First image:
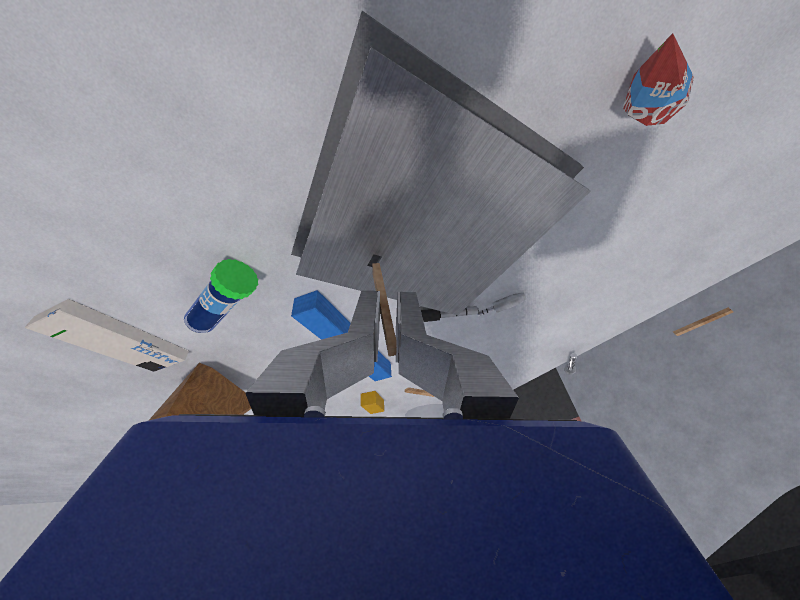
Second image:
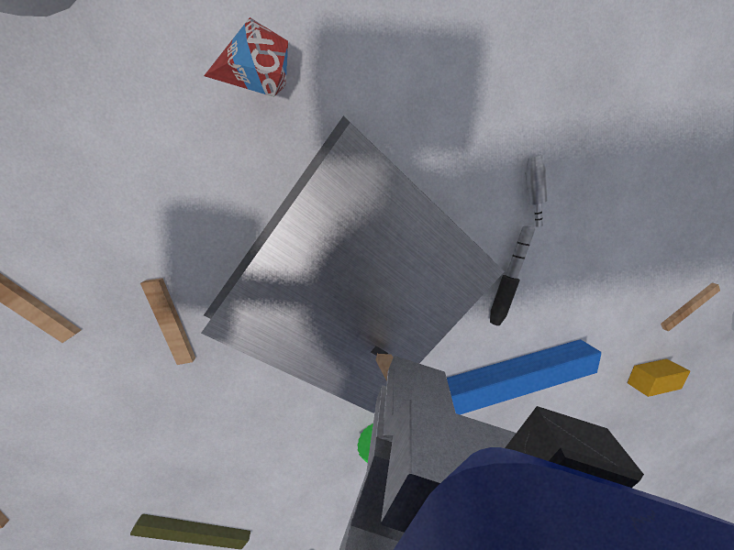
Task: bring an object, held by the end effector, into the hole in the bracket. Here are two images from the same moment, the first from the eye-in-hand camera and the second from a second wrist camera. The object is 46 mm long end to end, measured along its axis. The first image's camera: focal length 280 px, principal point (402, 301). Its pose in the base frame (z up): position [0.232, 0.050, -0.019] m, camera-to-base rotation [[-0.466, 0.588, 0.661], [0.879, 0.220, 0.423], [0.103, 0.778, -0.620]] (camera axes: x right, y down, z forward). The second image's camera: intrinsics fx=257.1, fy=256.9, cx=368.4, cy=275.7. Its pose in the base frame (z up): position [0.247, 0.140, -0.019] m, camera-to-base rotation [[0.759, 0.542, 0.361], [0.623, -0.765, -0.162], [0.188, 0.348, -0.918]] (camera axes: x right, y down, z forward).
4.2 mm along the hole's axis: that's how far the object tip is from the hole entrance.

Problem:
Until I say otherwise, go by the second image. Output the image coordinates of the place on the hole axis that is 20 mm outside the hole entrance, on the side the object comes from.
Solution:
(389, 381)

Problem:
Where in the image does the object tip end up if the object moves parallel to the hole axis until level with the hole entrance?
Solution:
(381, 352)

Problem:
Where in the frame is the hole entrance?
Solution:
(379, 352)

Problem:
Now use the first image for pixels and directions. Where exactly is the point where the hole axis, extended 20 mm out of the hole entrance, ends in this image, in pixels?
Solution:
(376, 291)

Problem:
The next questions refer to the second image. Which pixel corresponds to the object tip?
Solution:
(383, 357)

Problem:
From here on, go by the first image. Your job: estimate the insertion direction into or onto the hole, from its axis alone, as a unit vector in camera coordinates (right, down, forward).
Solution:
[-0.10, -0.78, 0.62]

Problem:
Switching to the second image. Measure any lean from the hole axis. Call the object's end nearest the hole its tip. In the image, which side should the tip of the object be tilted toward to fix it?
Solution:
Right

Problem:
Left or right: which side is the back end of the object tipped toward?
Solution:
Right

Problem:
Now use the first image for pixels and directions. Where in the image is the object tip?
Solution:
(375, 268)

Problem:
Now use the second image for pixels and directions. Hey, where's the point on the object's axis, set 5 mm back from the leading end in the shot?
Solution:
(386, 363)

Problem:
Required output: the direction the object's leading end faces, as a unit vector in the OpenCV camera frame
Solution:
[-0.27, -0.26, 0.93]

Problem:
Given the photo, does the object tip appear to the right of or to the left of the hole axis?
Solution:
right

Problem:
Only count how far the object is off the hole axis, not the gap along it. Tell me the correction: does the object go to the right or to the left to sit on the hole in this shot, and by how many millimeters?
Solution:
To the left, 1 millimeter

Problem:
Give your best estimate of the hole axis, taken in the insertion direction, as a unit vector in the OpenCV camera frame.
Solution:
[-0.19, -0.35, 0.92]

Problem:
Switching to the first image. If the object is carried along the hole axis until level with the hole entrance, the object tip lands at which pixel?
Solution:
(375, 262)

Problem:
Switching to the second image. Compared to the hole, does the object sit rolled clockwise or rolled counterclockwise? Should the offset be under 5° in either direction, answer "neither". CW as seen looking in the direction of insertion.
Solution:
counterclockwise

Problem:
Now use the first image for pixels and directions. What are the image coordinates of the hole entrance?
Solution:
(374, 261)

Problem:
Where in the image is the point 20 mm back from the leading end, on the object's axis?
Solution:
(382, 301)

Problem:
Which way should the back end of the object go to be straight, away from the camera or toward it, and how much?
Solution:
Toward the camera, 4 degrees.

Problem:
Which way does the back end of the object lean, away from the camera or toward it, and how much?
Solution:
Away from the camera, 4 degrees.

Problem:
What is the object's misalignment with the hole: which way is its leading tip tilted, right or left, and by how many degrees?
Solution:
Left, 6 degrees

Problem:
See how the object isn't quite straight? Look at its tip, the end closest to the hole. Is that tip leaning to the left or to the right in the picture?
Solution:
Left
